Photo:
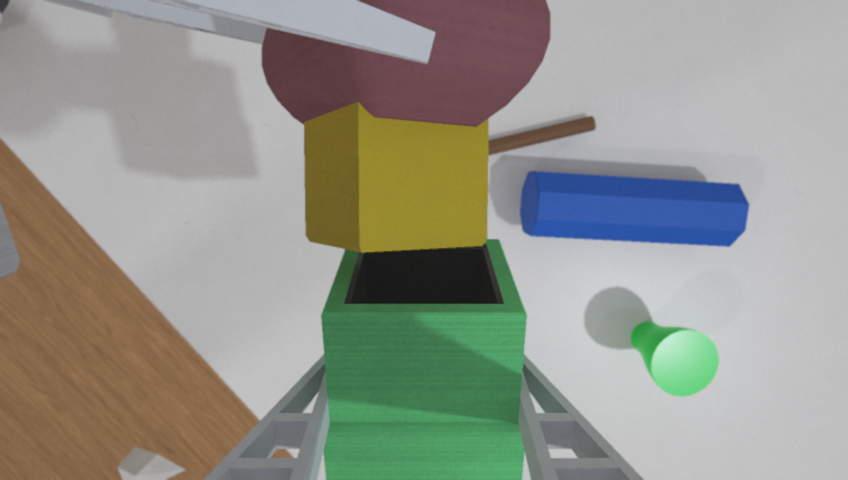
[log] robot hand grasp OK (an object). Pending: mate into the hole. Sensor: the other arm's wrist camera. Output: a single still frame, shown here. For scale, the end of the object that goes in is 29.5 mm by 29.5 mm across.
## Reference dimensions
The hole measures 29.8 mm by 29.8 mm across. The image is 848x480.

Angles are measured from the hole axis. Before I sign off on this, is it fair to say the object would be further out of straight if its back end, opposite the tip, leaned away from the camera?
Yes

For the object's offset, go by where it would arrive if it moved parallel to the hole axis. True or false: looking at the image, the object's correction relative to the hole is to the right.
True

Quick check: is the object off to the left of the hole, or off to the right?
It's off to the left.

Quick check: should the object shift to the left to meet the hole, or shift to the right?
It should shift to the right.
